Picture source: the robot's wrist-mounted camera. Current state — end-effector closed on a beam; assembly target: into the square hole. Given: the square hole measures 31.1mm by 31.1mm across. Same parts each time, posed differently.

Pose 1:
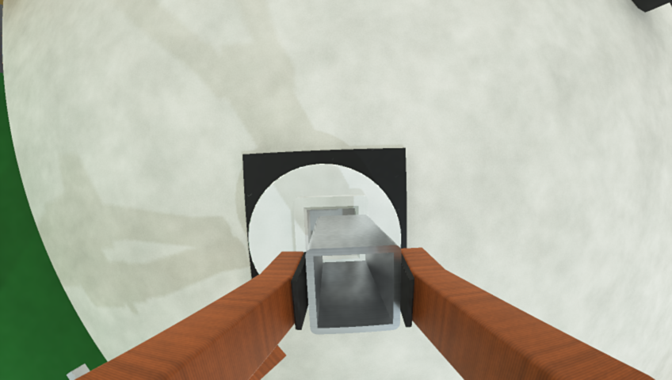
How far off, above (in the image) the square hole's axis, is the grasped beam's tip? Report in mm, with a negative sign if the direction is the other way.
-1

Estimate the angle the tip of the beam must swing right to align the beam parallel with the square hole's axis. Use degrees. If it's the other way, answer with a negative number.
2.1

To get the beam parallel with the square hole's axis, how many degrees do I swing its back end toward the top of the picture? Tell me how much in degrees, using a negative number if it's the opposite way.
-2.6

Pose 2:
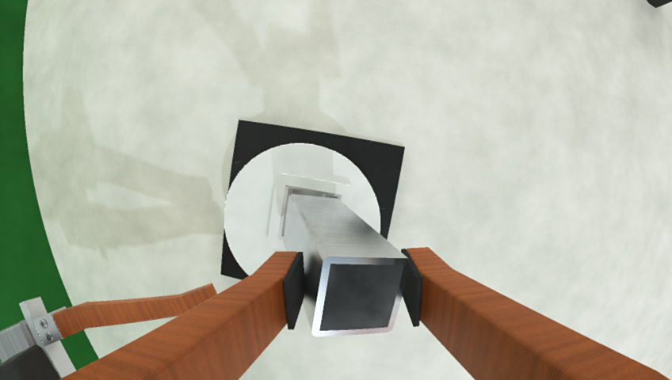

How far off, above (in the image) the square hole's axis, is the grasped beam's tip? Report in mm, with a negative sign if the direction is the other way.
0

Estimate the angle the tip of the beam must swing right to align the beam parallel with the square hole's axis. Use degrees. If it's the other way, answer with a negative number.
17.7

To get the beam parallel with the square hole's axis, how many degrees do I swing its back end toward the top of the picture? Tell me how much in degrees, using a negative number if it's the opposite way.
5.9

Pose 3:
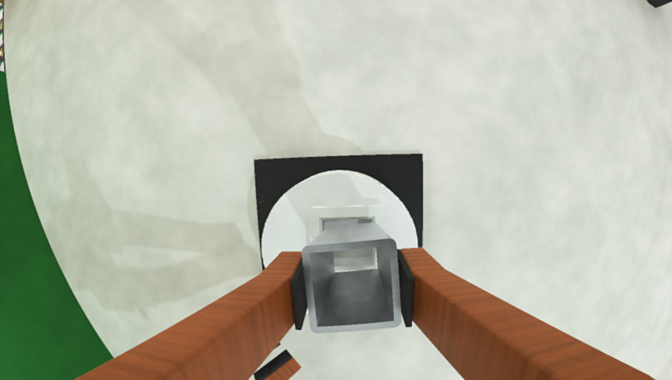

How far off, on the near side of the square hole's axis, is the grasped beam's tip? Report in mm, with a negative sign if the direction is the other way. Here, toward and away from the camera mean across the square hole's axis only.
0

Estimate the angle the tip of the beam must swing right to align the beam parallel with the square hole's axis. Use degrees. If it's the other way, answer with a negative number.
-1.1

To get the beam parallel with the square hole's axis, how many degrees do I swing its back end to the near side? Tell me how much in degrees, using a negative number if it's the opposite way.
-9.1
